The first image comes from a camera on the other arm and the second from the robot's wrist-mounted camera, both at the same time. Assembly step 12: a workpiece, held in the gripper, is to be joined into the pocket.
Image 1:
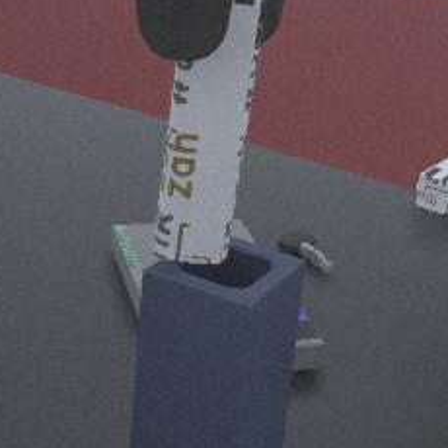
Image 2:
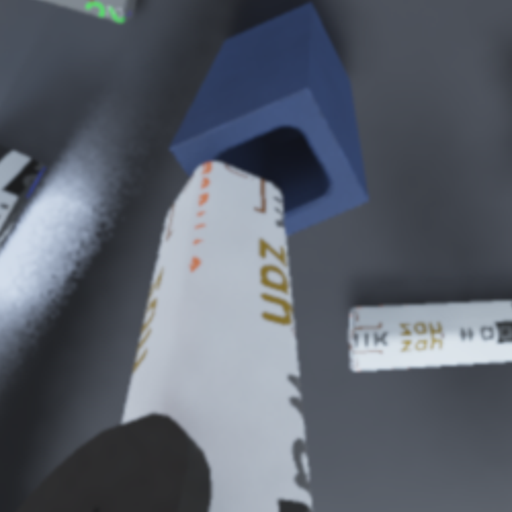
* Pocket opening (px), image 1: (227, 264)
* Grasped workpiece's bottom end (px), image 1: (190, 244)
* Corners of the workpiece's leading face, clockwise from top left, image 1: (159, 223), (222, 229), (223, 265), (155, 259)
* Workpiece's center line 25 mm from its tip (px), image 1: (203, 152)
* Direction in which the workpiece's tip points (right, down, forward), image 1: [-0.18, 0.91, 0.37]
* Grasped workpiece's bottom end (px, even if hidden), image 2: (225, 205)
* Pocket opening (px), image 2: (274, 177)
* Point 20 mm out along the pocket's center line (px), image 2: (264, 246)
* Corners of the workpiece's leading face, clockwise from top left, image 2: (207, 158), (282, 189), (241, 248), (165, 222)
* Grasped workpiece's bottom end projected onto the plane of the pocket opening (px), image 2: (227, 199)
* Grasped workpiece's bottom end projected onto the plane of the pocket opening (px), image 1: (189, 252)
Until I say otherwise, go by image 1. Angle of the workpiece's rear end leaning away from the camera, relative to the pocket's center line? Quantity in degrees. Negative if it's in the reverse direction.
-6
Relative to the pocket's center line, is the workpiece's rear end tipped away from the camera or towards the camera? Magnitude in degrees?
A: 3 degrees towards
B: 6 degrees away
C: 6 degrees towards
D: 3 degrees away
C
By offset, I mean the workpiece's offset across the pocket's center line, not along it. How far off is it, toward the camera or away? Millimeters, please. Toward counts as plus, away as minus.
-4.7 mm
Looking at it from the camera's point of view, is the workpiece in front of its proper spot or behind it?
behind
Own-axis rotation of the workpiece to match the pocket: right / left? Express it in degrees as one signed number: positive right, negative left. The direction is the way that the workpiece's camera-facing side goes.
-32
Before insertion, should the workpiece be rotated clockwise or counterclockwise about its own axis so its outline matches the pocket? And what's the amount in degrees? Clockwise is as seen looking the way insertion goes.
32 degrees clockwise
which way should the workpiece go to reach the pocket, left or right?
right
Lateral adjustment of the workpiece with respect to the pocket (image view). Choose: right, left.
Right
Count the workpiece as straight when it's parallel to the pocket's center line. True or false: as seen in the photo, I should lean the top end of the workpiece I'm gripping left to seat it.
True
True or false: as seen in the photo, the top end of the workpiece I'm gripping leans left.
False
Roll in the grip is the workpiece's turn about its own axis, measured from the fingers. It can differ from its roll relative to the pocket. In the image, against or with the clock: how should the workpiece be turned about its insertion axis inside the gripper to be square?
with the clock
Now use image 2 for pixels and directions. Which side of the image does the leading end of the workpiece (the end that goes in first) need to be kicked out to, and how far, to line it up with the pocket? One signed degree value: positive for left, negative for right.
-7°
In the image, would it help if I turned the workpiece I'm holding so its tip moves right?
Yes
